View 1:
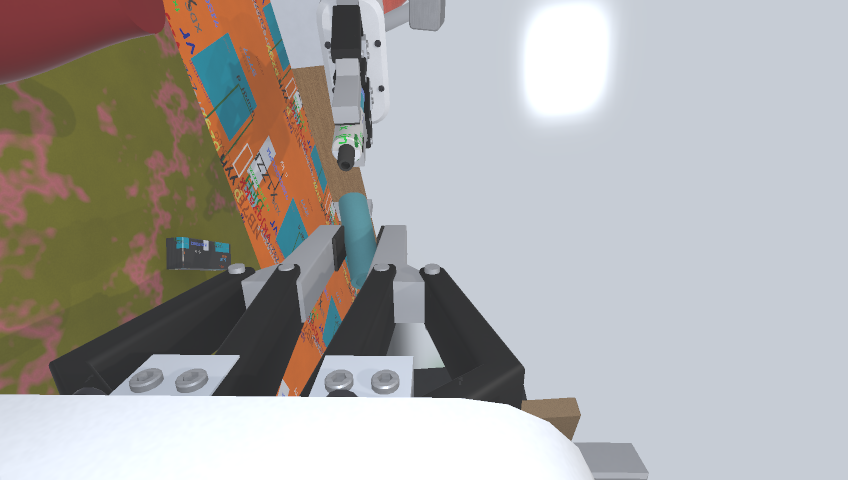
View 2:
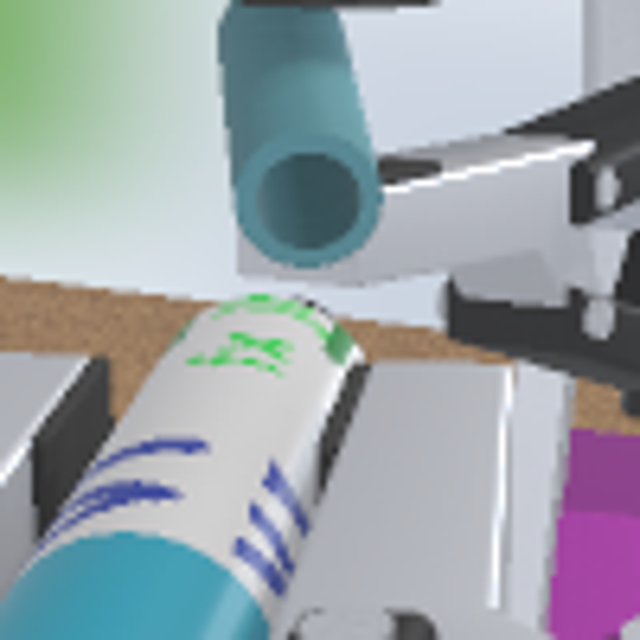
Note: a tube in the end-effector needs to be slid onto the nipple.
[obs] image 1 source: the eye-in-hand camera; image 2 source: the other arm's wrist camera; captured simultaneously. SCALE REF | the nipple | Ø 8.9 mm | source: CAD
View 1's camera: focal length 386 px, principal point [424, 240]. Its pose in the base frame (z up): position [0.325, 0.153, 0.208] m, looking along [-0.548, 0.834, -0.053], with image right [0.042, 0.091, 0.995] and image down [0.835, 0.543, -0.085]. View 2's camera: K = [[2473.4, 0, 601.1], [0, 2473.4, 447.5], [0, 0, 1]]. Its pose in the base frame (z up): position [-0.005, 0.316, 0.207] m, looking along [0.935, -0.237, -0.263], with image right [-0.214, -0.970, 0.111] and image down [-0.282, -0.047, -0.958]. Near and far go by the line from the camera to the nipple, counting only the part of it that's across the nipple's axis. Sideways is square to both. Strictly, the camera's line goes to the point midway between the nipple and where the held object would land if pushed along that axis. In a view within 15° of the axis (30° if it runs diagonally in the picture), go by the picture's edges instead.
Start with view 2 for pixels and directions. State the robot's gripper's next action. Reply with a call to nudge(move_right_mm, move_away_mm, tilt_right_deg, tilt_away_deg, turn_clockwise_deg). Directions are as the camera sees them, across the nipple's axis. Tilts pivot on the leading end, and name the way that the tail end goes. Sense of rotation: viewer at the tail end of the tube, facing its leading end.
nudge(4.5, 2.4, 14, 2, 0)
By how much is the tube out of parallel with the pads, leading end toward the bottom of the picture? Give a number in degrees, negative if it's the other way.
+15
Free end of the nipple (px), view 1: [345, 165]
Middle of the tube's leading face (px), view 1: [352, 201]
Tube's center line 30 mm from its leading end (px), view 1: [362, 254]
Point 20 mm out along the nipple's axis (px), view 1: [343, 188]
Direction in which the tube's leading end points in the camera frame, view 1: [-0.24, -0.79, 0.56]
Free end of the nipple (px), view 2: [297, 340]
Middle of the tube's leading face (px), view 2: [308, 201]
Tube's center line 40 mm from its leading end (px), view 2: [282, 50]
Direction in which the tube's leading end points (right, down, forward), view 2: [0.17, 0.47, -0.87]
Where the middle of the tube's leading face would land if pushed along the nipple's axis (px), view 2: [258, 287]
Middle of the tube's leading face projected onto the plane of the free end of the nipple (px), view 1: [354, 169]
